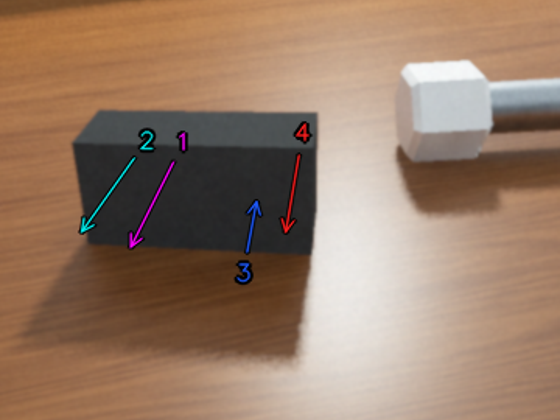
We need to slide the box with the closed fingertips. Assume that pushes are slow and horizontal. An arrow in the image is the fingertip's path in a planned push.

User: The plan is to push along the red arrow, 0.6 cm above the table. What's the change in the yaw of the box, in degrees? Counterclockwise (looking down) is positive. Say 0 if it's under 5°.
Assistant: -36
